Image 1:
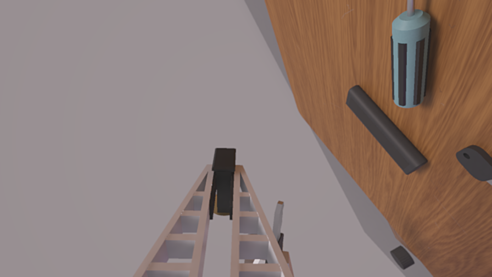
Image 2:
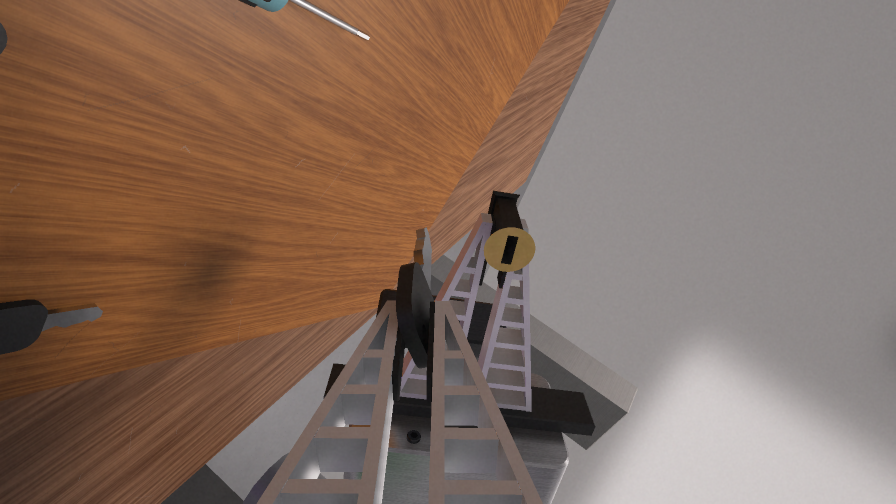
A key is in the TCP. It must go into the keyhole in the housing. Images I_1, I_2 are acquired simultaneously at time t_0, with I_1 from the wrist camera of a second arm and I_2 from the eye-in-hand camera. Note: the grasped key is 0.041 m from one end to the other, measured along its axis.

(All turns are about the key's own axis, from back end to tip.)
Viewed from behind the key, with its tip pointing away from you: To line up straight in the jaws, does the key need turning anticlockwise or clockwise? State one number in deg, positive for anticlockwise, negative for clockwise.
-15

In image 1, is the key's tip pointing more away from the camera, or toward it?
toward
